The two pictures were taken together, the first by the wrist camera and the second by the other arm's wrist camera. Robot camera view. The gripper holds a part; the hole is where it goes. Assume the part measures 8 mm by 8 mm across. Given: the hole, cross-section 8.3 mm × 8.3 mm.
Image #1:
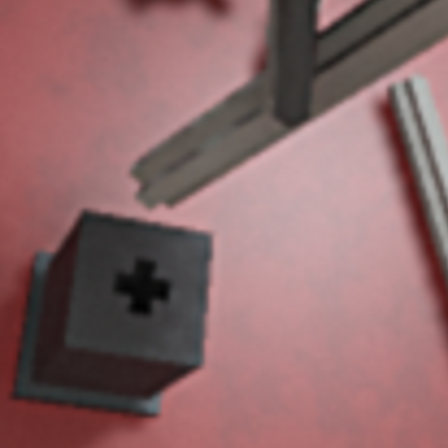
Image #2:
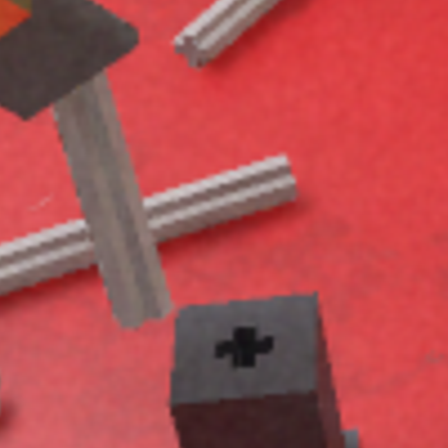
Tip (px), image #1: (152, 184)
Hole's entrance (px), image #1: (142, 286)
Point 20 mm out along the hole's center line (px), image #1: (182, 247)
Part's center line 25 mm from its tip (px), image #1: (262, 112)
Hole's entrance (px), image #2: (244, 347)
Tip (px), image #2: (144, 315)
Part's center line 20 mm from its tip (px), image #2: (103, 178)
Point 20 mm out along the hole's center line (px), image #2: (219, 234)
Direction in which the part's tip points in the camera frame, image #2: [0.20, 0.85, 0.48]
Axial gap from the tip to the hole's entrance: 9.6 mm
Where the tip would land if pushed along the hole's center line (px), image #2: (158, 367)
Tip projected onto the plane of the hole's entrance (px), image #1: (135, 206)

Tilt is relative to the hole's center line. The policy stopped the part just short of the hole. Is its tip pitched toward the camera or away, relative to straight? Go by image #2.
Its tip is pitched toward the camera.

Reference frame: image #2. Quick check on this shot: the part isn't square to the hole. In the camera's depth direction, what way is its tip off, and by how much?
Toward the camera, 18°

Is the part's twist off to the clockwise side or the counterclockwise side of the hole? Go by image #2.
clockwise

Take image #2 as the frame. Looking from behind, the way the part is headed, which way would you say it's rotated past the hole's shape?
Clockwise.

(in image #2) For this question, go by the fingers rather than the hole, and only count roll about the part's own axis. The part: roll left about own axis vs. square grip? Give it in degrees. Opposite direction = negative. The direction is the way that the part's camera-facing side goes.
26

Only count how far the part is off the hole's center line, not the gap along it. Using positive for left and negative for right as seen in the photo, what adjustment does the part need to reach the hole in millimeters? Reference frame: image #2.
-12.1 mm

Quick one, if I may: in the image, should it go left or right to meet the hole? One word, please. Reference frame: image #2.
right

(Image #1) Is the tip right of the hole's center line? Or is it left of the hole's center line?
Left

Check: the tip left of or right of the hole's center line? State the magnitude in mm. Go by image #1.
1.4 mm left

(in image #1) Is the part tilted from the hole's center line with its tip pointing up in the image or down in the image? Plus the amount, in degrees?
5° down

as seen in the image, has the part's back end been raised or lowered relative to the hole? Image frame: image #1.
it's been raised.
